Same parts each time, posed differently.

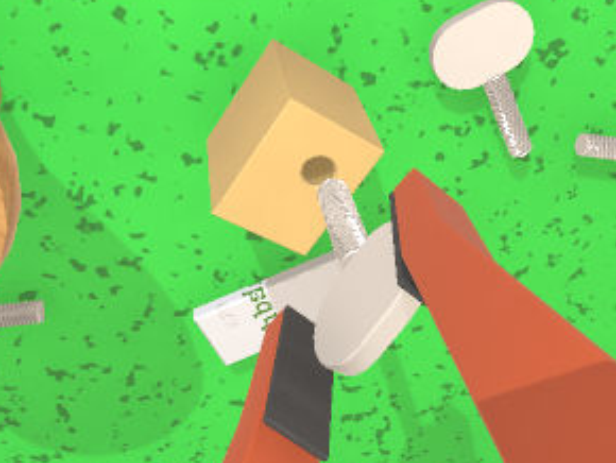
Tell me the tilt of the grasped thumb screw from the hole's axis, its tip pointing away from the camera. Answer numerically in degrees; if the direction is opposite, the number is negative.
2
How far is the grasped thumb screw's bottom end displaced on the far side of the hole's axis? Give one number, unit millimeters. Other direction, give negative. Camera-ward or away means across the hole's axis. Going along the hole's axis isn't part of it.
-0.8

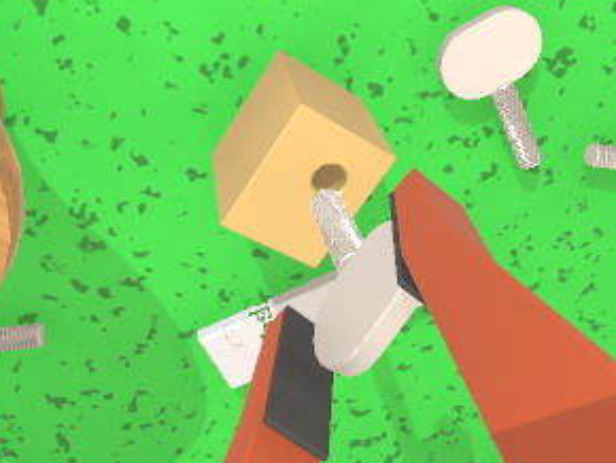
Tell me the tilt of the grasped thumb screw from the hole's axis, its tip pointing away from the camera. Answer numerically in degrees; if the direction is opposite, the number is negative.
3
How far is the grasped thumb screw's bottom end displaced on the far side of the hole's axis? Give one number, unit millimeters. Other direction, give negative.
1.0

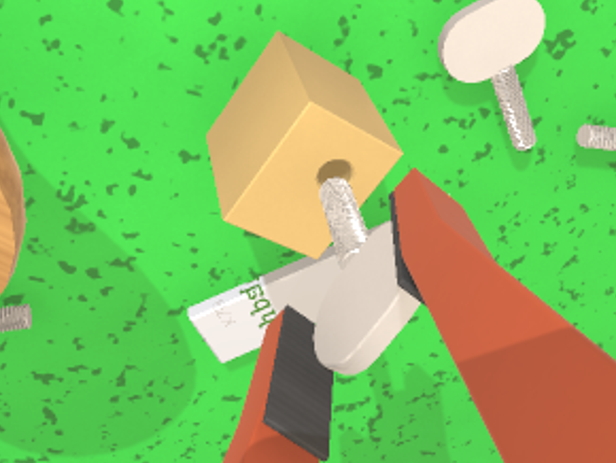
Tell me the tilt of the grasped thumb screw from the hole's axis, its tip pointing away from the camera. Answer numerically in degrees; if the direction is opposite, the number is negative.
7
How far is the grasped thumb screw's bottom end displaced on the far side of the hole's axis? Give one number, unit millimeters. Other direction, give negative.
0.5

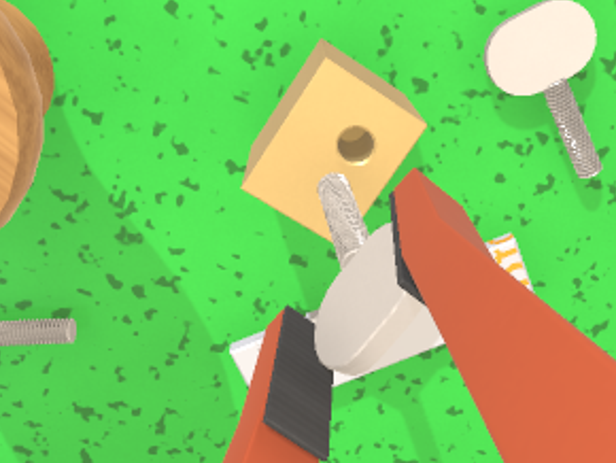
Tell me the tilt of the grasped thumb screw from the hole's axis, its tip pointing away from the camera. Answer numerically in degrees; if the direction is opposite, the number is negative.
-15
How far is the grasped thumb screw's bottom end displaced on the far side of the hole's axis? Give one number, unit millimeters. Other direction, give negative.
6.2

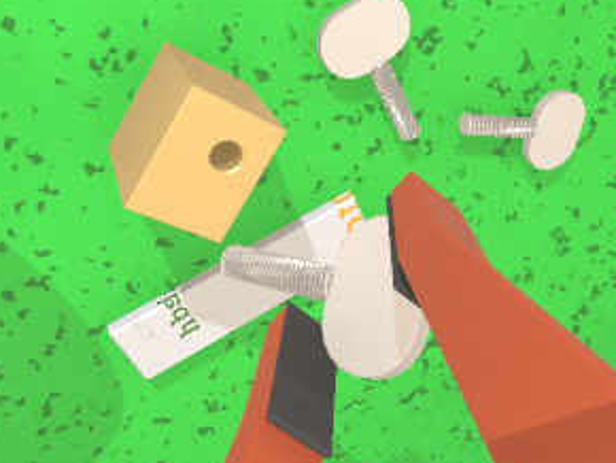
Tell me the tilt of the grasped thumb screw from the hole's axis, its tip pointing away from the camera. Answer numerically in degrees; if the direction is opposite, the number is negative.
0
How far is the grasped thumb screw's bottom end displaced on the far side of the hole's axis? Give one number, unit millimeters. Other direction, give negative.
5.4

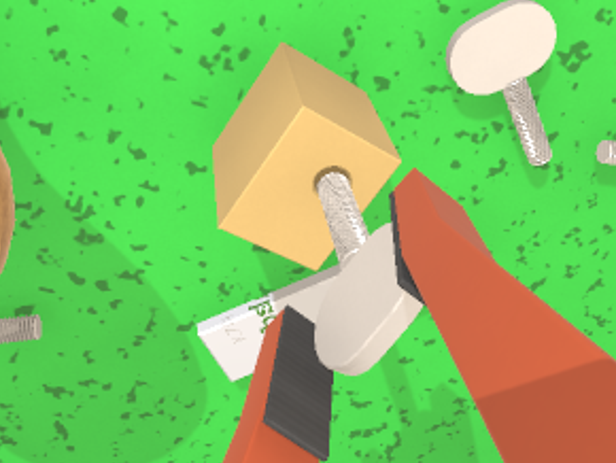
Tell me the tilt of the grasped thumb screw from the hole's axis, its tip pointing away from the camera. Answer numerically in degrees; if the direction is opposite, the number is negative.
0
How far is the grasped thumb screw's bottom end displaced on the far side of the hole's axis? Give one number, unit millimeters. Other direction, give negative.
0.0

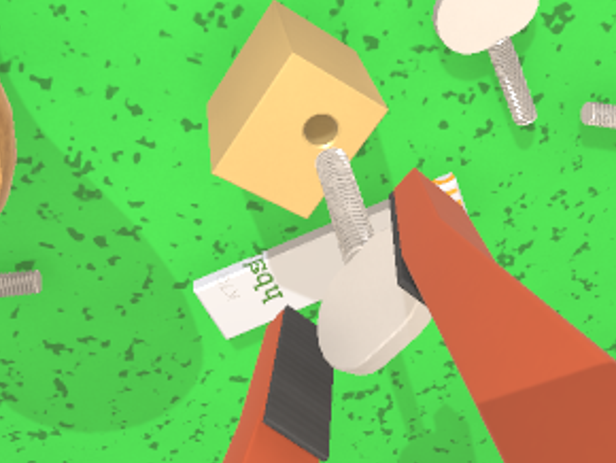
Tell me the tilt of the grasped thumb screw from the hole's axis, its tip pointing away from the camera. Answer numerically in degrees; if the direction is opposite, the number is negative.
-12
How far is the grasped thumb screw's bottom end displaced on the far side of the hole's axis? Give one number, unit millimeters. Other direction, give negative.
-0.1

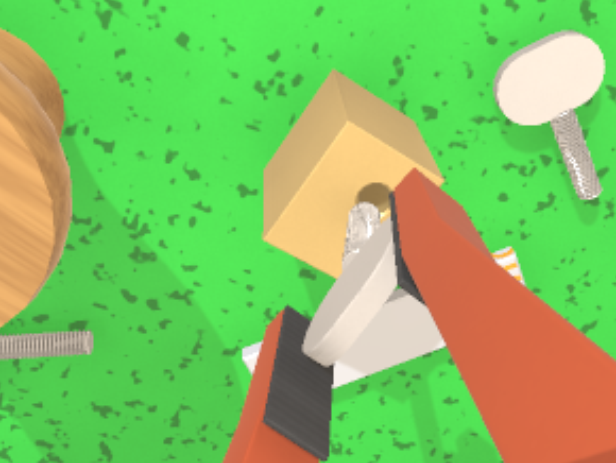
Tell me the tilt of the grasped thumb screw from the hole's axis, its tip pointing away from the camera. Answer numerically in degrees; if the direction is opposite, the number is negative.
11
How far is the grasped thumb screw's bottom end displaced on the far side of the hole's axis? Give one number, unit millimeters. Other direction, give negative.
2.1
